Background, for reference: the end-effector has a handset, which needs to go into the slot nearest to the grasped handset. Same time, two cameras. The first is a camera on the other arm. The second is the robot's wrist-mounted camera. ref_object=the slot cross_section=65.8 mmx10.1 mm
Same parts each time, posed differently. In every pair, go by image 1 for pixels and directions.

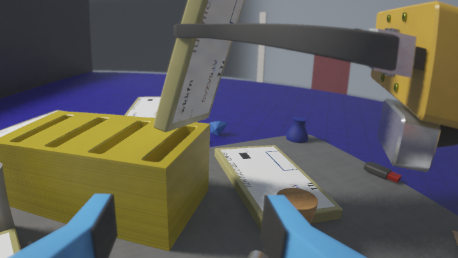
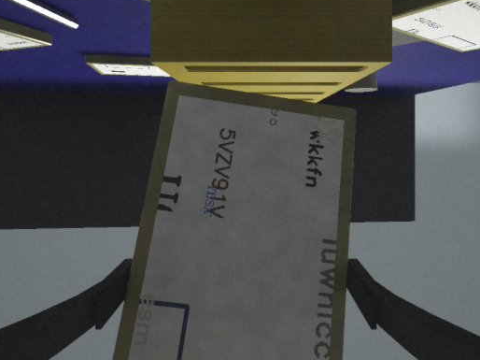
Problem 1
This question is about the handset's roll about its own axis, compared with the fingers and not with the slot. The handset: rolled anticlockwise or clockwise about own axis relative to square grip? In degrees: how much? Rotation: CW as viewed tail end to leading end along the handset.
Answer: clockwise, 6 deg
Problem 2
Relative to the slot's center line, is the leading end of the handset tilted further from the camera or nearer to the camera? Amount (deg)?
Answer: nearer, 1 deg
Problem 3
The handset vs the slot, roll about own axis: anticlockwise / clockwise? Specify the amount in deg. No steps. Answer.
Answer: clockwise, 5 deg
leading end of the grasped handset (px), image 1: [184, 122]
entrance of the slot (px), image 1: [172, 140]

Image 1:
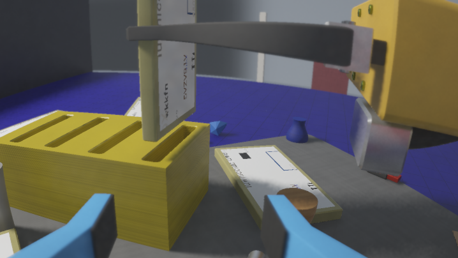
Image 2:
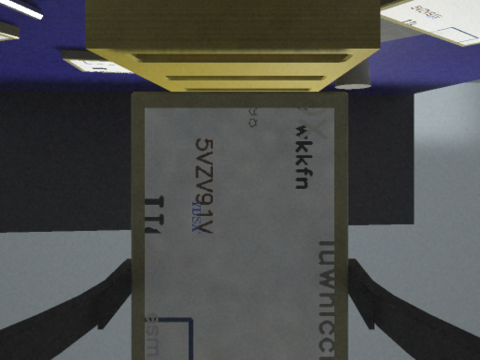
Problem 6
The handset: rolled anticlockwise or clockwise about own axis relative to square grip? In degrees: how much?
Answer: 0 deg
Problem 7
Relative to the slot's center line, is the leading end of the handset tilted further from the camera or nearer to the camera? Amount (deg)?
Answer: 0 deg
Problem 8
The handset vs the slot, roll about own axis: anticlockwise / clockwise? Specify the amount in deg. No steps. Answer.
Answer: 0 deg
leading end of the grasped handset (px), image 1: [172, 124]
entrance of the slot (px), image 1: [172, 140]

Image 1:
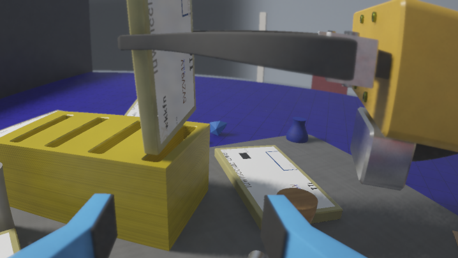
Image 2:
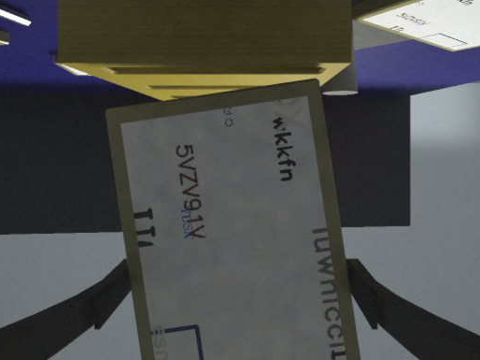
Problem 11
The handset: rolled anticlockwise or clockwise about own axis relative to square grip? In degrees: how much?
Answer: 0 deg
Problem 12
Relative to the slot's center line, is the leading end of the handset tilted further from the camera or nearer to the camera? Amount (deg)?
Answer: further, 8 deg
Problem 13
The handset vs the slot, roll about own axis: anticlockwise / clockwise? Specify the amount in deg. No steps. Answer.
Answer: 0 deg
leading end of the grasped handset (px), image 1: [173, 129]
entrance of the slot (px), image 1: [172, 140]

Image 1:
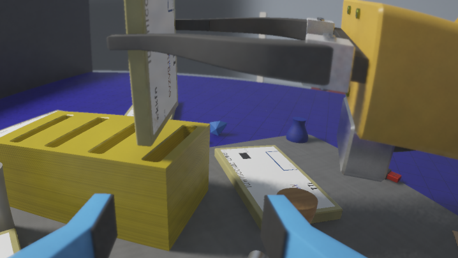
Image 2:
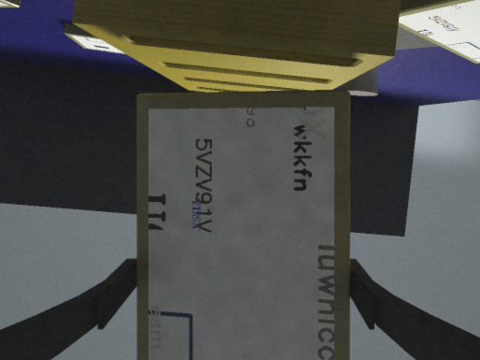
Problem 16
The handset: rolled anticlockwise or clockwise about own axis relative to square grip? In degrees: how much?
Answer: anticlockwise, 9 deg
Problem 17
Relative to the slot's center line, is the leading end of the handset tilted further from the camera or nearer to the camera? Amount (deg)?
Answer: further, 6 deg
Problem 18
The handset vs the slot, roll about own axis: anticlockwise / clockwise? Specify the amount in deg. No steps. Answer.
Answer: anticlockwise, 9 deg
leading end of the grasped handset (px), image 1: [160, 123]
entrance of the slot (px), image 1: [172, 140]

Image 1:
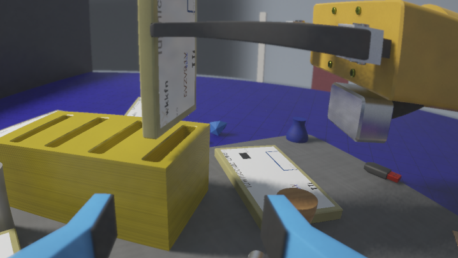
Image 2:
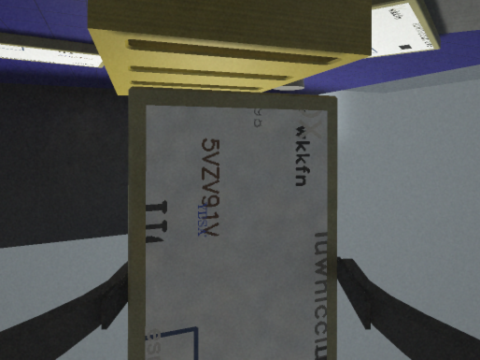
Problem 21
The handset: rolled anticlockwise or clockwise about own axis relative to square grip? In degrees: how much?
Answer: clockwise, 20 deg
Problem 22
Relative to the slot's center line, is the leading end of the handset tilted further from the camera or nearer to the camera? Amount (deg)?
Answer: 0 deg
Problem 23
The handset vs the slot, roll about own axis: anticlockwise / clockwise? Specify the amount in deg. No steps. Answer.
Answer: 0 deg
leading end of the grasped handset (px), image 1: [172, 122]
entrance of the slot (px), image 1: [172, 140]
